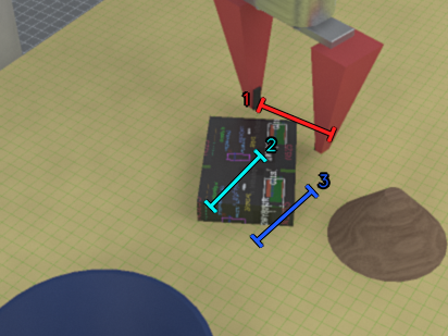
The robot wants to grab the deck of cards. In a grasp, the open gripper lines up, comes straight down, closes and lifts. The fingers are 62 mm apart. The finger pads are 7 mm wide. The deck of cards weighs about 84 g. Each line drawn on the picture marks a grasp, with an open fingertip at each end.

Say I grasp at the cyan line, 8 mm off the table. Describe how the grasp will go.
A finger hits the deck of cards on the way in.
